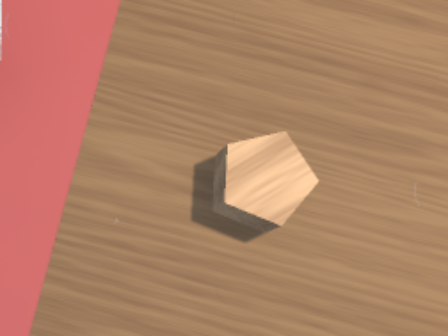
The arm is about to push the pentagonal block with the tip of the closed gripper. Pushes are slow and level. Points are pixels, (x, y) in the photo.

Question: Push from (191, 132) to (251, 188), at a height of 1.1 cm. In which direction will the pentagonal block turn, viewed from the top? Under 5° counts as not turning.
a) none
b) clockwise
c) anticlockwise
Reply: c
